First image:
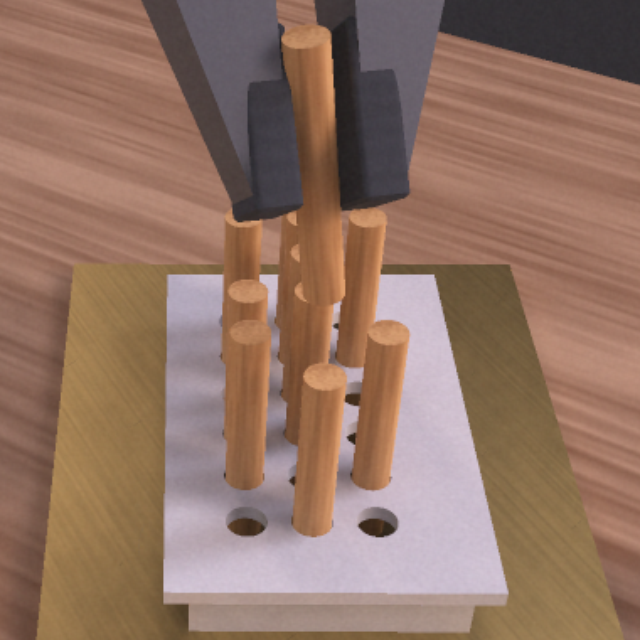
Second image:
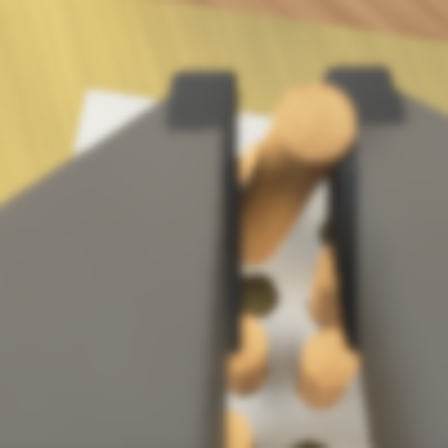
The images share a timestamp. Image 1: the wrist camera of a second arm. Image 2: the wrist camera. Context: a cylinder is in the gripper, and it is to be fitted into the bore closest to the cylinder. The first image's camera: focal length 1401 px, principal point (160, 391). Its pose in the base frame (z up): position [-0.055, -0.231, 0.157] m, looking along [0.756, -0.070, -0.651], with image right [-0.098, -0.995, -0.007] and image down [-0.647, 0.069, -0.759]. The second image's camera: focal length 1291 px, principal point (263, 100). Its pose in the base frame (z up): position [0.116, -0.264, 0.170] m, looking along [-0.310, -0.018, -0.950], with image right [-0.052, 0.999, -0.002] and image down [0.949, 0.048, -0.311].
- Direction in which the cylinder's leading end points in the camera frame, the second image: [-0.13, 0.32, 0.94]
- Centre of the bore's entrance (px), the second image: (255, 295)

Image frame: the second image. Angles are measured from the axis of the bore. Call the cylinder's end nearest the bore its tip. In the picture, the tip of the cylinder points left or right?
left

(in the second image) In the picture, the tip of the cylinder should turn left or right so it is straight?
right
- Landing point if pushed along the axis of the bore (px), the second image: (254, 295)
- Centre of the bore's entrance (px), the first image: (307, 476)
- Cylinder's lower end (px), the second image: (252, 237)
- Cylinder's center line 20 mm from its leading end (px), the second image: (280, 184)
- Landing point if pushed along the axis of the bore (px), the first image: (308, 476)
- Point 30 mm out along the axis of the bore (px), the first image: (321, 313)
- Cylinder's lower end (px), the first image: (324, 292)
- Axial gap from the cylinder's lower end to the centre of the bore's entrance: 33.5 mm
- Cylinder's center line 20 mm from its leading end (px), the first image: (315, 164)
